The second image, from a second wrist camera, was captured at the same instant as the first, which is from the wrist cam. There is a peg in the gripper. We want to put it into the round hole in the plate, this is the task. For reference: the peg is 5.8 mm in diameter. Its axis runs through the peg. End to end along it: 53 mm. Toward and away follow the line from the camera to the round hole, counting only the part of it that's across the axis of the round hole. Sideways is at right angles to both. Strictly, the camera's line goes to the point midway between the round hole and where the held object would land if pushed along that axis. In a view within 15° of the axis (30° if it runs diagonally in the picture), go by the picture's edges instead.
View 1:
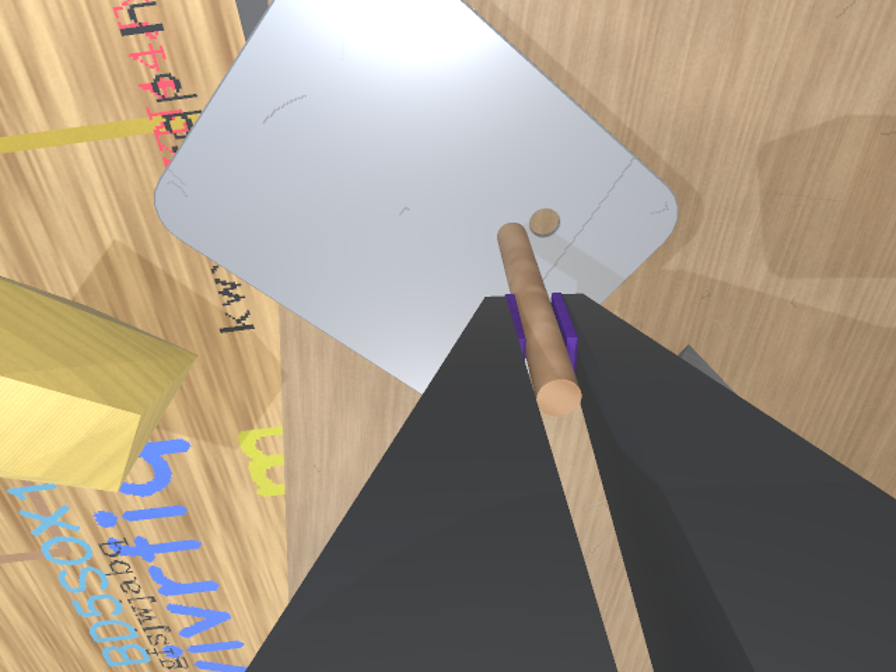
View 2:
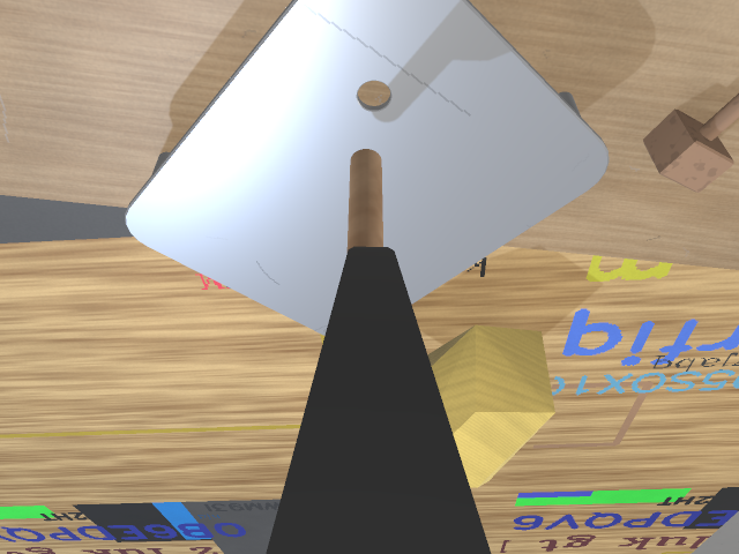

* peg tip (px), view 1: [511, 236]
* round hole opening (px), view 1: [544, 223]
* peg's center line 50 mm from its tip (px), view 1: [554, 382]
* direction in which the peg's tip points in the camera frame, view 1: [-0.04, -0.51, 0.86]
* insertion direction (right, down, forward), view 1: [-0.04, -0.51, 0.86]
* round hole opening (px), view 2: [374, 96]
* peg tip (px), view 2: [366, 161]
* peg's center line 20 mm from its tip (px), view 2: [365, 239]
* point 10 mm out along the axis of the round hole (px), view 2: [374, 128]
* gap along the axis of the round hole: 9 mm
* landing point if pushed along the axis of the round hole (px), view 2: [366, 132]
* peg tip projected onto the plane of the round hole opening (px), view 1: [506, 218]

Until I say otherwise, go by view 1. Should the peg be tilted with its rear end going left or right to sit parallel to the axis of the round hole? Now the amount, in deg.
0.0°

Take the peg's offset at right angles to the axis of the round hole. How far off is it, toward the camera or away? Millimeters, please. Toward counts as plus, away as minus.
+4 mm

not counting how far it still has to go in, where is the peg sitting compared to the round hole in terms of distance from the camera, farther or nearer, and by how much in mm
nearer, 4 mm

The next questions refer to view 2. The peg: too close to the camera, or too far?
Too far

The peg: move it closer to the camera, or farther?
Closer
